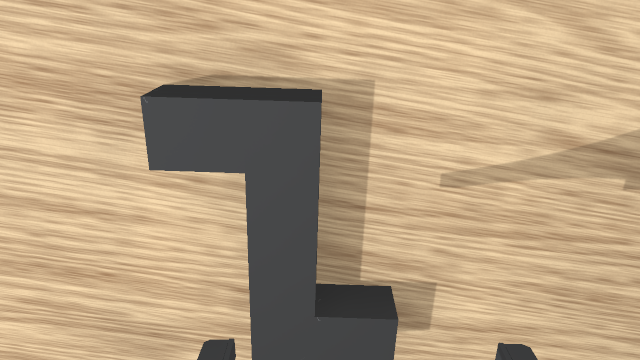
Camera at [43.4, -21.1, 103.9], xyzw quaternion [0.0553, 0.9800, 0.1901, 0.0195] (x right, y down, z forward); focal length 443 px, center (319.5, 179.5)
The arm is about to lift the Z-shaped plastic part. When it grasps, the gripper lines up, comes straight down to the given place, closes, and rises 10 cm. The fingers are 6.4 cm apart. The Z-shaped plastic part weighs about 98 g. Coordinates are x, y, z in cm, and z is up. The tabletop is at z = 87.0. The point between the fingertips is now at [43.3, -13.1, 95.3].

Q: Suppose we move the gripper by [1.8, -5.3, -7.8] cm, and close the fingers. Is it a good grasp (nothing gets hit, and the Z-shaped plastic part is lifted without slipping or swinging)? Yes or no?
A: No

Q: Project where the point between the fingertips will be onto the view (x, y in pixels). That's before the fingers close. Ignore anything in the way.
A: [288, 85]

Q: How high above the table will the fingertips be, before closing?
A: 0.6 cm

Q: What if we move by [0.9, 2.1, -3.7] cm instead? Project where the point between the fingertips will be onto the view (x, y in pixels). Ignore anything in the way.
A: [336, 321]
